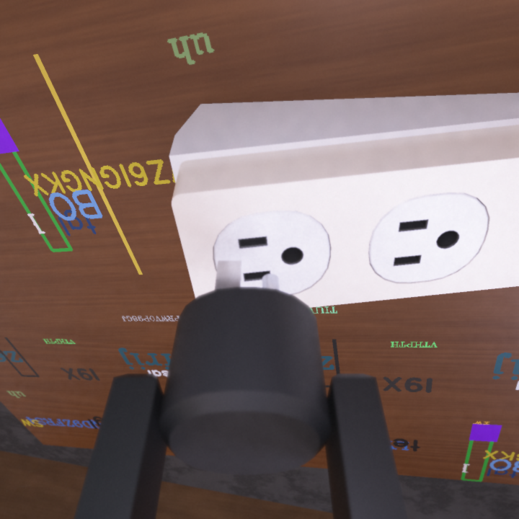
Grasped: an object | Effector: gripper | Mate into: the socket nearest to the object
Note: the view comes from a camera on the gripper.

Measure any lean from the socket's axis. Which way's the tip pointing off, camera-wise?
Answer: Toward the camera.
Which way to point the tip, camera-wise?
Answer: Away from the camera.
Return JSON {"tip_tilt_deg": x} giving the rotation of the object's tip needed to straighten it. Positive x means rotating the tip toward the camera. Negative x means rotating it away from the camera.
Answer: {"tip_tilt_deg": -3}
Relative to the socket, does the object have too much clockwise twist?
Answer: Yes.
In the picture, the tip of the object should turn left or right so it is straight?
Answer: left
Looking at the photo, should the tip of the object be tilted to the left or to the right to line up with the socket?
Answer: To the left.
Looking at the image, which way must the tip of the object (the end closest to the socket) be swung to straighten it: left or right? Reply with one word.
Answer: left
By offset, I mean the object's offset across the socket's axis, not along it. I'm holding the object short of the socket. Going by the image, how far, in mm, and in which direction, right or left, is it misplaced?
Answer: 7.1 mm, left
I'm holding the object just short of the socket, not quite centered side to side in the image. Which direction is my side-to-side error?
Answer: Leftward.
